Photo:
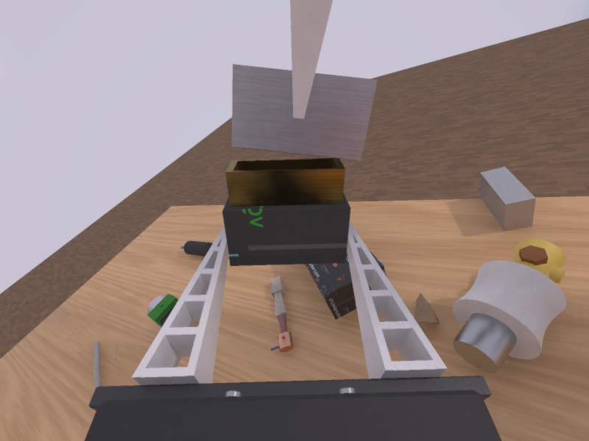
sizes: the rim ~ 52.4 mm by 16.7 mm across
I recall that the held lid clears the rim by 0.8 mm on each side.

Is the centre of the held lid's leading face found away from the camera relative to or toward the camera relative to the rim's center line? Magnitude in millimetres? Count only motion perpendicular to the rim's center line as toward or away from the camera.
9.1 mm away
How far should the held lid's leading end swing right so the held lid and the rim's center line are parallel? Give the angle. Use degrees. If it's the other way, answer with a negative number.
7
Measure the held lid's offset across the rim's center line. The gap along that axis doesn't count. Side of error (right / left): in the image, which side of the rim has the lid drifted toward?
Right
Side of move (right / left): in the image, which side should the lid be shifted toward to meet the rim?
Left
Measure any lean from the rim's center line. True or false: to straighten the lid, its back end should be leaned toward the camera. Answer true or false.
true
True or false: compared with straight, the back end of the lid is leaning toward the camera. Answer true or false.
false
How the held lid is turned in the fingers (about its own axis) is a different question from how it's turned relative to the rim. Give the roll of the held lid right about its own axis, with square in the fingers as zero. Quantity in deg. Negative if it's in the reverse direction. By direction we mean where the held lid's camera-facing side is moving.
-1
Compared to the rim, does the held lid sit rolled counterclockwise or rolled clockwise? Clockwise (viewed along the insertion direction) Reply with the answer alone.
Clockwise
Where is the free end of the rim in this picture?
[285, 164]
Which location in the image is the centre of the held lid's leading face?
[296, 149]
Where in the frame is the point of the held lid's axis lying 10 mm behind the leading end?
[299, 127]
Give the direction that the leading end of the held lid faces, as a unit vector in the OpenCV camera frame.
[-0.10, 0.90, 0.43]
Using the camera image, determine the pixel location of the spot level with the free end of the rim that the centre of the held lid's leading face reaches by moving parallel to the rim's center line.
[296, 158]
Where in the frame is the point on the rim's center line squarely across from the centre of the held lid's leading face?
[285, 155]
